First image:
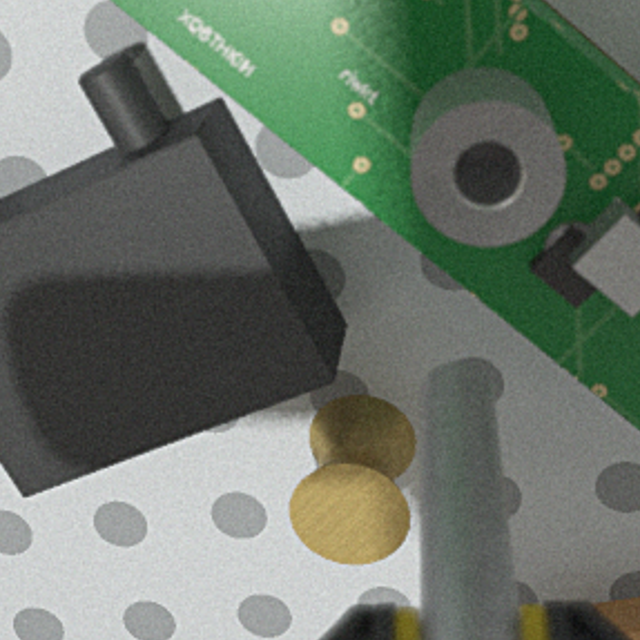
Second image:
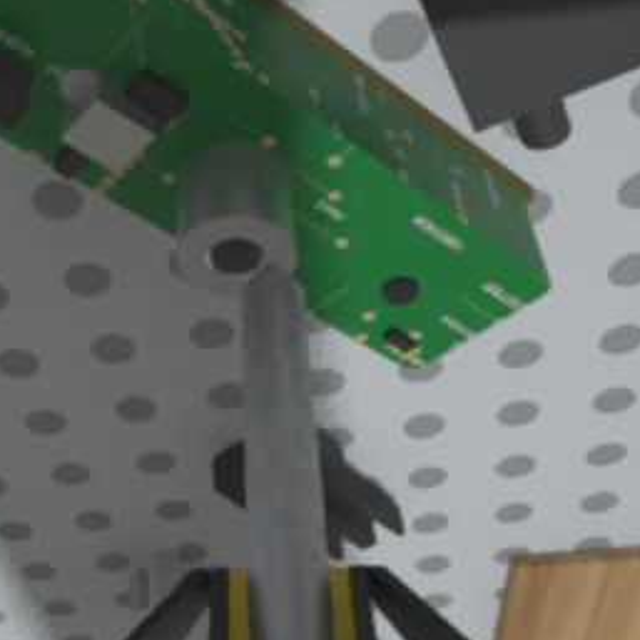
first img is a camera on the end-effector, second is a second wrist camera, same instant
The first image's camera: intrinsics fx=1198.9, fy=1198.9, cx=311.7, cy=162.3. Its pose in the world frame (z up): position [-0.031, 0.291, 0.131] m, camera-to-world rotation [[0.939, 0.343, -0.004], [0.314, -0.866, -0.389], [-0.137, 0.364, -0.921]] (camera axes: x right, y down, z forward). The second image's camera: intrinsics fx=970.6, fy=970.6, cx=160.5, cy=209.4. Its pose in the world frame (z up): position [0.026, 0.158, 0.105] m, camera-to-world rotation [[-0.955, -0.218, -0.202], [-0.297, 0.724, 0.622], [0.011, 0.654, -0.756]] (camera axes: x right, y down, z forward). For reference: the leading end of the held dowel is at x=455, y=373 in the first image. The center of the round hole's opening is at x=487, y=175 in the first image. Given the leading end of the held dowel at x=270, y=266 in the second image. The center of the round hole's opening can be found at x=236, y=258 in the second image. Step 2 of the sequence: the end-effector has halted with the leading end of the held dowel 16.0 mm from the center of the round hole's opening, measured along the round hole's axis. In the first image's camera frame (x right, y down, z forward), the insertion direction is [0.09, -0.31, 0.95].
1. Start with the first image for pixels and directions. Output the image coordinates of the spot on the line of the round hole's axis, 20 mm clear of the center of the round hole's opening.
x=498, y=242

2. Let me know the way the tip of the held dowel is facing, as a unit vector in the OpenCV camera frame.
[0.09, -0.31, 0.95]

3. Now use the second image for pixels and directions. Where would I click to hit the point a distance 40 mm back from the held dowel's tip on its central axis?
x=290, y=608

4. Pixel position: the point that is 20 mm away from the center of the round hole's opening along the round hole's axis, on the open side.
x=239, y=376

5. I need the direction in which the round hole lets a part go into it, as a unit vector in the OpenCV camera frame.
[0.04, -0.70, 0.71]

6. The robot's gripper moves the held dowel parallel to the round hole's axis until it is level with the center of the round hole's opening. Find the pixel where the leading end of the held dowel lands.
x=265, y=174

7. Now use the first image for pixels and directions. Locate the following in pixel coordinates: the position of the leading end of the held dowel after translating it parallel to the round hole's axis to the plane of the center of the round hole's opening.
x=452, y=307

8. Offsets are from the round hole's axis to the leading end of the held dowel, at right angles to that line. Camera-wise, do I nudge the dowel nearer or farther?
nearer

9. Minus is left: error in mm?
-5.4 mm

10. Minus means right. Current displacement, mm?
5.4 mm
